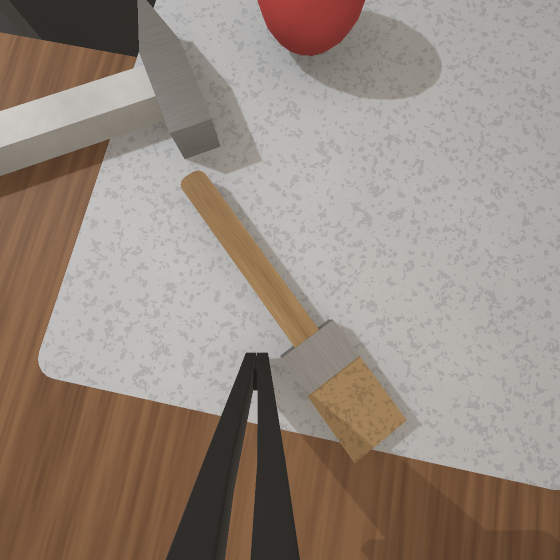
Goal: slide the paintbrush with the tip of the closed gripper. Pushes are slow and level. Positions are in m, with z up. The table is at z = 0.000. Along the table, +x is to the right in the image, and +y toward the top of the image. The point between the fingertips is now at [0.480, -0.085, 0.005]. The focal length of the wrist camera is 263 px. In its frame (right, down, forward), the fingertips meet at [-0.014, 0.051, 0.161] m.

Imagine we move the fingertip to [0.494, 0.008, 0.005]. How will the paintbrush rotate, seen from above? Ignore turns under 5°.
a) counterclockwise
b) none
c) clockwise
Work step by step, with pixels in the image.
The push goes from [257, 363] to [280, 217].
In the image, it goes mostly up.
The center of mass is at [295, 324].
The push's line passes left of the center of mass.
Pushing up, left of the center of mass, turns it clockwise.
Answer: c
